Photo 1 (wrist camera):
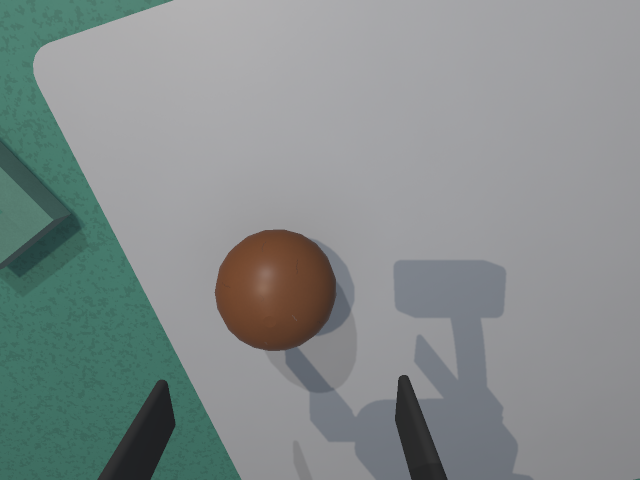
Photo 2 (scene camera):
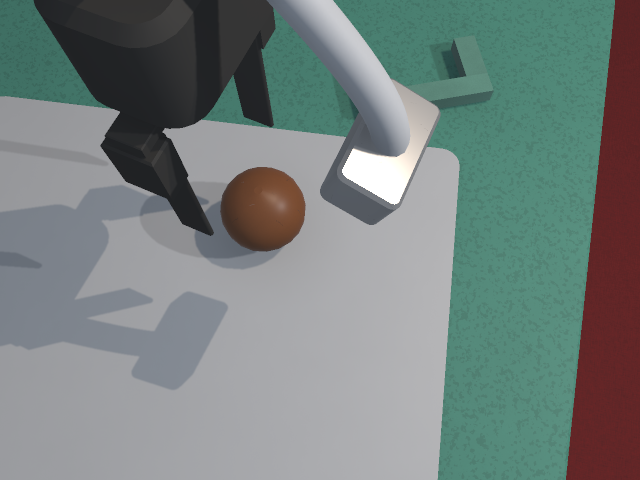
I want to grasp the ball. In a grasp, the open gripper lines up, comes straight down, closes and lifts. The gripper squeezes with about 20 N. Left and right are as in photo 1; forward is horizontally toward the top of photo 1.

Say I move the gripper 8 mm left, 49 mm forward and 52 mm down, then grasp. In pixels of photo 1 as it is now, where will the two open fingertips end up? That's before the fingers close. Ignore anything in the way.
[185, 209] and [355, 207]

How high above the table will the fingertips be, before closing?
31 mm

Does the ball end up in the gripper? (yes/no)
no
